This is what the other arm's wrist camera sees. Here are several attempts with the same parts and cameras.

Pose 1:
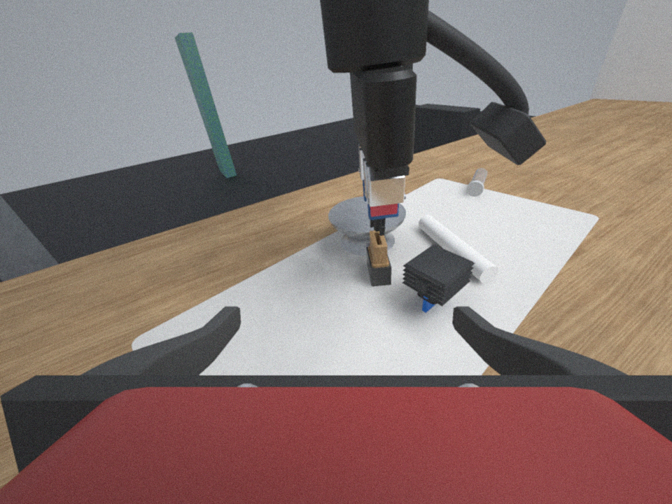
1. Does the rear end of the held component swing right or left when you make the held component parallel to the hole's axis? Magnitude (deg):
left, 4°

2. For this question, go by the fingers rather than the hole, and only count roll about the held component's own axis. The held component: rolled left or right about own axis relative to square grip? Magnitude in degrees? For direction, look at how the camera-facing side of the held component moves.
right, 21°

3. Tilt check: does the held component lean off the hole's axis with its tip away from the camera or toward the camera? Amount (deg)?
toward, 3°

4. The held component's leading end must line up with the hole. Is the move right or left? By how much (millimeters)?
right, 1 mm

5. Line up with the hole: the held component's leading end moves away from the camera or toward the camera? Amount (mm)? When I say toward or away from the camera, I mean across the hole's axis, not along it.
away, 6 mm
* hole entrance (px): (378, 238)

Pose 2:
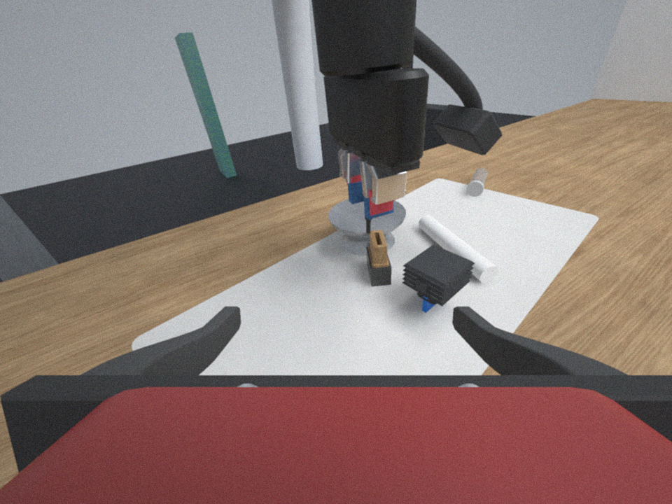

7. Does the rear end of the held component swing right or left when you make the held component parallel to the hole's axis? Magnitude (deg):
left, 2°

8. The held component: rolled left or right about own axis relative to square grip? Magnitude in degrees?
left, 26°

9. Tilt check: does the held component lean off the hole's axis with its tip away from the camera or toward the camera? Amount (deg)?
away, 11°

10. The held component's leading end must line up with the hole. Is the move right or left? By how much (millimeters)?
right, 10 mm

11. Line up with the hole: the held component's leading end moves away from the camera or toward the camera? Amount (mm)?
toward, 7 mm
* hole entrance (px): (378, 238)

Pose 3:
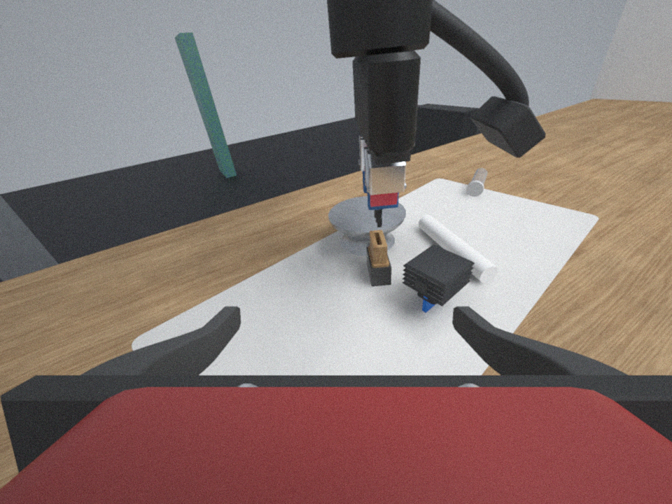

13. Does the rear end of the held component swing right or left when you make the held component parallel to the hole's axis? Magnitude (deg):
0°

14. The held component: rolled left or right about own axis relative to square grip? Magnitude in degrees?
0°

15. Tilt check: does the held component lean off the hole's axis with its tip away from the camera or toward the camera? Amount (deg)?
0°

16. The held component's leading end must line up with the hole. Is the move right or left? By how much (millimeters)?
0 mm

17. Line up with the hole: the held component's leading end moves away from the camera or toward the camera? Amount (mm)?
0 mm
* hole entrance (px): (378, 238)

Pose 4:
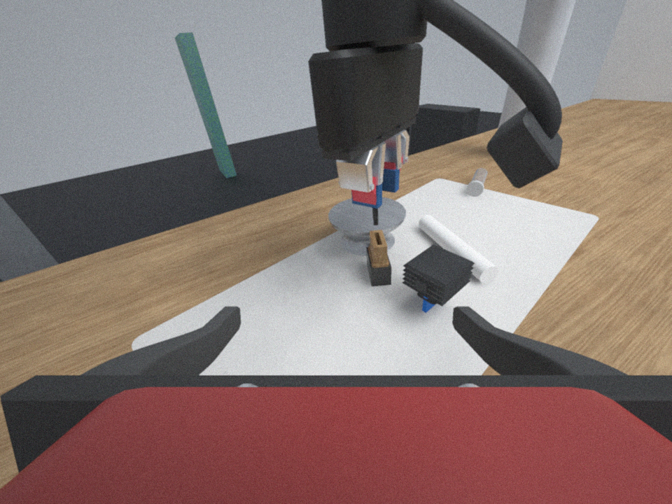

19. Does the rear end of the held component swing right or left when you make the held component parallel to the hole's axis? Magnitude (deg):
0°

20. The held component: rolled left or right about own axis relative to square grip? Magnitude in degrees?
right, 31°

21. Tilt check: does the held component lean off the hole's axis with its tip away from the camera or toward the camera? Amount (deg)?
away, 5°

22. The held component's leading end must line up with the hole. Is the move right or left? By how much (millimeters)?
right, 3 mm

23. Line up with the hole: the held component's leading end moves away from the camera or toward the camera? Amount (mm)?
away, 1 mm
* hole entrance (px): (378, 238)

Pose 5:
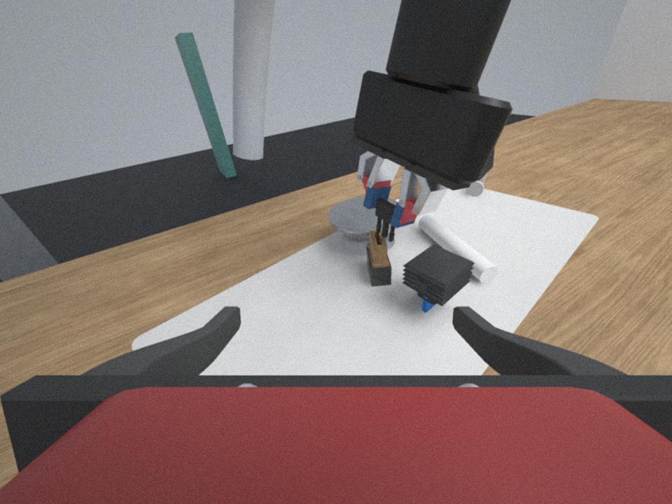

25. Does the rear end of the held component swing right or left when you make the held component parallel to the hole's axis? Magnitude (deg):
left, 5°

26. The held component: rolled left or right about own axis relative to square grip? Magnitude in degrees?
left, 2°

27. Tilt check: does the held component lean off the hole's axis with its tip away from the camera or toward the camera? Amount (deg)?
away, 1°

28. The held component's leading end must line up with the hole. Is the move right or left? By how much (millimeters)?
left, 6 mm
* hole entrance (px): (378, 238)

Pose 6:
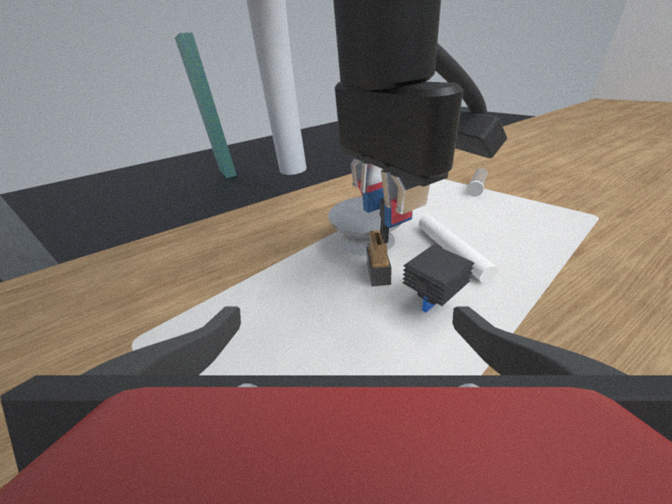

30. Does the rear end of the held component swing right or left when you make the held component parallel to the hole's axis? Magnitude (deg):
left, 4°

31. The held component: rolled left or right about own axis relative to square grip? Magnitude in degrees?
left, 26°

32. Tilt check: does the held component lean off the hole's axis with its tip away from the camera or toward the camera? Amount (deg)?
toward, 6°

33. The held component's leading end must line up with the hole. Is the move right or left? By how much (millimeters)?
left, 6 mm

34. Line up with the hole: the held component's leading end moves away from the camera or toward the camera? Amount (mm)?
away, 3 mm
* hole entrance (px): (378, 238)

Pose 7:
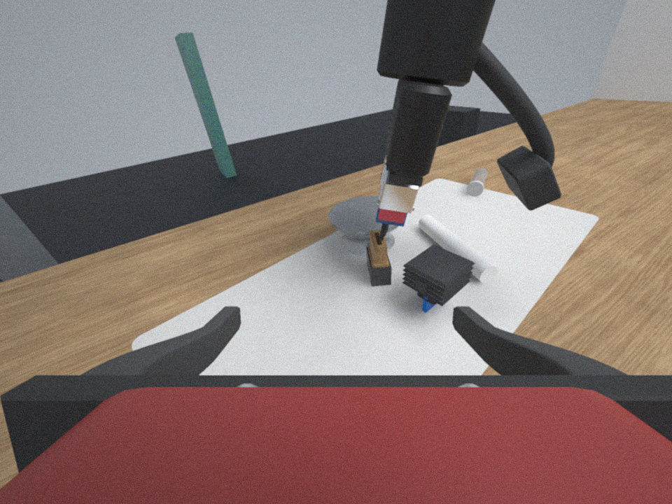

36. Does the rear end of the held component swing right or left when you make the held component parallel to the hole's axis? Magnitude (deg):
left, 11°

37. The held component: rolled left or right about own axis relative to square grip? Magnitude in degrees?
left, 12°

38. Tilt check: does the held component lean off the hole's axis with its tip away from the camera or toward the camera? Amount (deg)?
toward, 2°

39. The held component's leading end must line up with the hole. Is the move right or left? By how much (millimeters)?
left, 5 mm

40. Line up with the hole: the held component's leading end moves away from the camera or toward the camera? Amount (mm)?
toward, 1 mm
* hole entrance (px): (378, 238)

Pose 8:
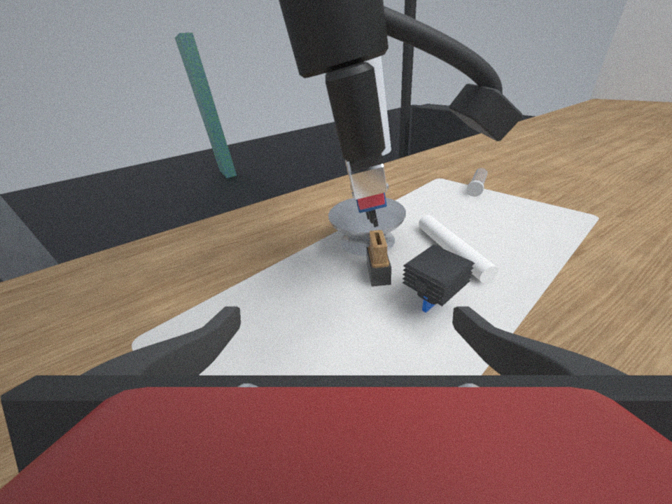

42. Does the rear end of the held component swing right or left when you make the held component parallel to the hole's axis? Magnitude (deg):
right, 9°

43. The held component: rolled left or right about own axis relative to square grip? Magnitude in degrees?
right, 13°

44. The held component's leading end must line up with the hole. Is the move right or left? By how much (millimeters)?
right, 5 mm

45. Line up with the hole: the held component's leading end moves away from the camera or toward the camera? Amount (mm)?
toward, 6 mm
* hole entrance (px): (378, 238)
